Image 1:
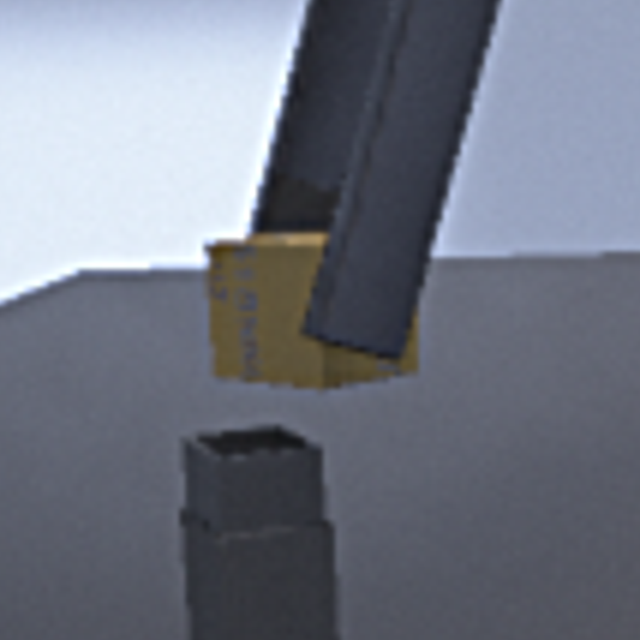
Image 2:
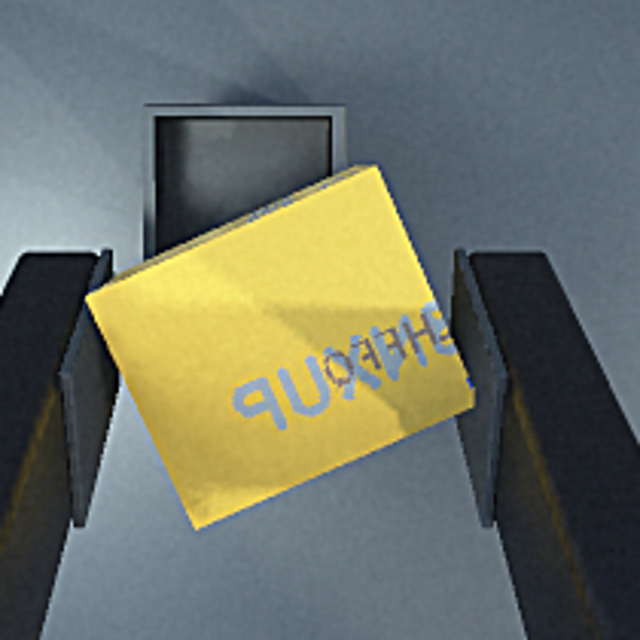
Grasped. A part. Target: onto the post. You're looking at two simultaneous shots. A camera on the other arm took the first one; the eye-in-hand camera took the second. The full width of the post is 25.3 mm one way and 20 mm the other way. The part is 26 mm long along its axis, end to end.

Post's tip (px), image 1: (249, 440)
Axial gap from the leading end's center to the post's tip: 10.4 mm
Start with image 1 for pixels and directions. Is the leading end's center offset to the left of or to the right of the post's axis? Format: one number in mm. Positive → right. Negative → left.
+13.2
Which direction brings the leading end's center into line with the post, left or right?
Left
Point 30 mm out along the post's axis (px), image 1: (240, 280)
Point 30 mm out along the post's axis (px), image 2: (235, 191)
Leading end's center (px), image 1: (315, 375)
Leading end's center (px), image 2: (280, 318)
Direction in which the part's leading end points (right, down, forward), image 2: [-0.01, -0.13, 0.99]
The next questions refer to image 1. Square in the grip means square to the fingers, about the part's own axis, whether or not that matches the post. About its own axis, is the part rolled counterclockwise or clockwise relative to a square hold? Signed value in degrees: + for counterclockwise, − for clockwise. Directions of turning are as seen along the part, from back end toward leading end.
+24
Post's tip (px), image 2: (243, 187)
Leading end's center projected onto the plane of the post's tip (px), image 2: (280, 308)
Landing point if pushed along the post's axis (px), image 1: (318, 427)
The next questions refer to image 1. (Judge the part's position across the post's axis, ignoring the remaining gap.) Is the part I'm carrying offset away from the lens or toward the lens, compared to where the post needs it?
It's offset away from the lens.
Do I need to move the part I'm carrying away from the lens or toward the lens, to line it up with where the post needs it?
I need to move it toward the lens.
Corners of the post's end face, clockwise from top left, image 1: (181, 435), (279, 424), (322, 446), (216, 459)
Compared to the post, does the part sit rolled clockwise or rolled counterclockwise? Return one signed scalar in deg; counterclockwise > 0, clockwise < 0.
+24
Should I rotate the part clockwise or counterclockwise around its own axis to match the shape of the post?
Clockwise
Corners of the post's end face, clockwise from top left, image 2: (141, 106), (344, 106), (343, 266), (143, 266)
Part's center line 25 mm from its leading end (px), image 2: (283, 349)
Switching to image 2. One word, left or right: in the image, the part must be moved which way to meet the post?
left
